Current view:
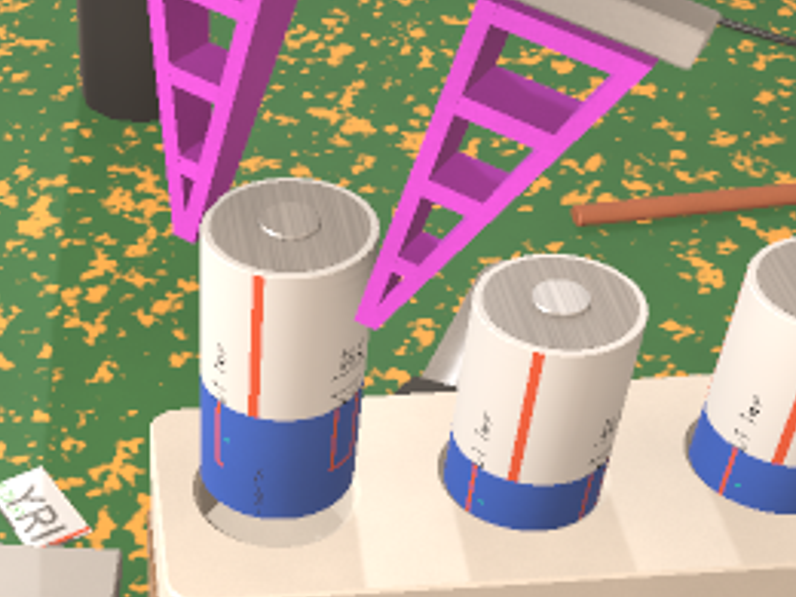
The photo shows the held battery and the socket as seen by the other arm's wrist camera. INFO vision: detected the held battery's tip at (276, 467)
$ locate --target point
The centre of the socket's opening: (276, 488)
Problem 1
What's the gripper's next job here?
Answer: It's lined up and straight, so guide it straight in.
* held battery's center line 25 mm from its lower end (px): (281, 376)
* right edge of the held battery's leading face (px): (354, 470)
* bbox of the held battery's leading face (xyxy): [199, 417, 354, 521]
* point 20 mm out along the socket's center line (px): (280, 418)
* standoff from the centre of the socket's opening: 6.0 mm
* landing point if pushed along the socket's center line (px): (275, 487)
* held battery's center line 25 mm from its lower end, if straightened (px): (281, 376)
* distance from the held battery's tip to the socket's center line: 0.2 mm
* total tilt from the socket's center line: 0.2°
